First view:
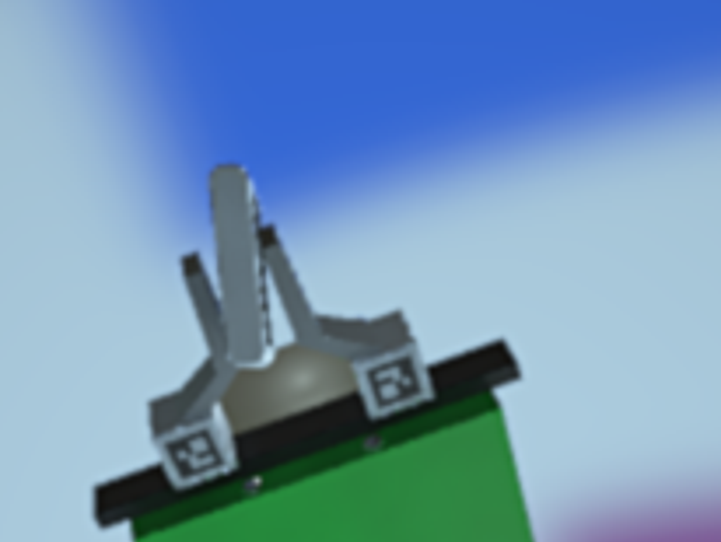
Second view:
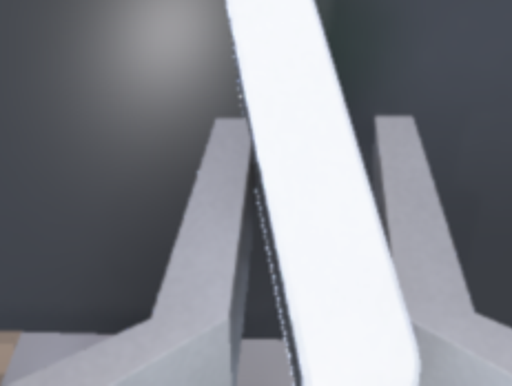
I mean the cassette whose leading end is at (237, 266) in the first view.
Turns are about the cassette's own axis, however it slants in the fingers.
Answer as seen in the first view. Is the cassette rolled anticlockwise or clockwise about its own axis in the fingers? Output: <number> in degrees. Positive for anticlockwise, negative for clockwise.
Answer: -15
